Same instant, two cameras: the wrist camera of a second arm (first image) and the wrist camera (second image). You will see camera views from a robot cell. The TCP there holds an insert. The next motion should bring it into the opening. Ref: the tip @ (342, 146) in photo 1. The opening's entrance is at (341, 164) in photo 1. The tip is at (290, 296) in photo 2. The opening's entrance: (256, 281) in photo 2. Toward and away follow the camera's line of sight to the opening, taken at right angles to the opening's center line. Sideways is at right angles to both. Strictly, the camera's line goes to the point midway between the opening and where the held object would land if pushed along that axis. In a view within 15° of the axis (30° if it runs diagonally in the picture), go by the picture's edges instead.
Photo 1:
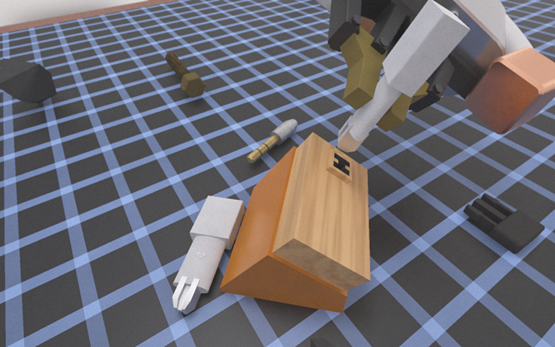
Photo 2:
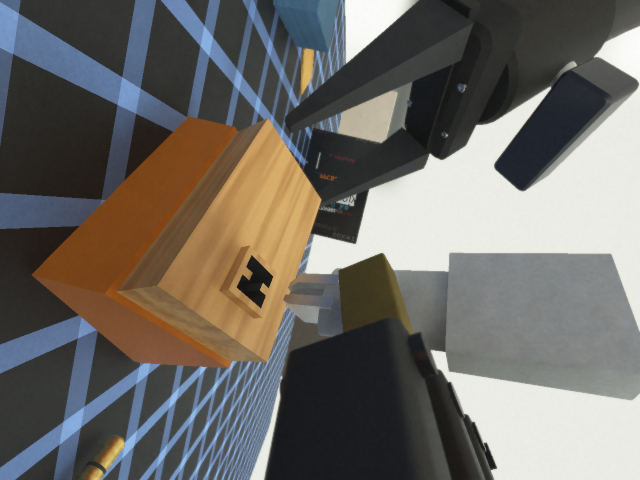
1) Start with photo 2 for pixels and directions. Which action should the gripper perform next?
Tilt the insert's back end 8° up in the image and 4° toward the camera, pivoting on its tip. Shift the insert 4.8 mm up in the image and 4.3 mm toward the camera. Then guide it straight in.

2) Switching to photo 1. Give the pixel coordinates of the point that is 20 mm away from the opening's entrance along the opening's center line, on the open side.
(371, 139)

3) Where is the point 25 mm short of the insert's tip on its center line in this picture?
(375, 105)

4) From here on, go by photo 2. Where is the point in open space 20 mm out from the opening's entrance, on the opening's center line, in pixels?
(322, 273)

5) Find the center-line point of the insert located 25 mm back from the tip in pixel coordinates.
(386, 304)

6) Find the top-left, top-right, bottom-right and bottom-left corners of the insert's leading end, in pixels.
(290, 282), (297, 293), (291, 310), (282, 300)

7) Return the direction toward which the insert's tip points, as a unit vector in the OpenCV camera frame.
[-0.90, 0.02, 0.43]

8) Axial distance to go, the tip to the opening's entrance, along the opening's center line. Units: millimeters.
7.4 mm

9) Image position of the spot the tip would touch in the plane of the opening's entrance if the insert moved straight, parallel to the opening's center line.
(268, 298)

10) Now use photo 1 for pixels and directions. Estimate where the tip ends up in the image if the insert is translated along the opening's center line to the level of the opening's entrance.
(331, 155)

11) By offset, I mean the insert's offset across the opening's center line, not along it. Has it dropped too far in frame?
No

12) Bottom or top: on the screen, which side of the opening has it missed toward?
top
